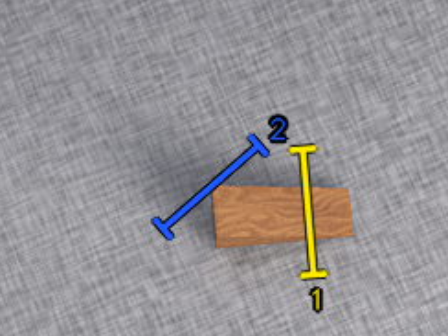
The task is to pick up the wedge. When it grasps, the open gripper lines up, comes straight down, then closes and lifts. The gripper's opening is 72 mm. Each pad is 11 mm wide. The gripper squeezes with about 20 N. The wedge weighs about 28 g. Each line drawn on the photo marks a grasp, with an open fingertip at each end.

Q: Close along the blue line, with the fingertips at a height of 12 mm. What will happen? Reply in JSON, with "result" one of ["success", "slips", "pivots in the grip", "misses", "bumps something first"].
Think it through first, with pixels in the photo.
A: Open fingertips: (162, 228) and (258, 145)
Way in: clear.
The fingers overlap it by 26 mm from their tips.
They meet a corner or a slope.
That's too steep for friction to hold.
Answer: {"result": "slips"}
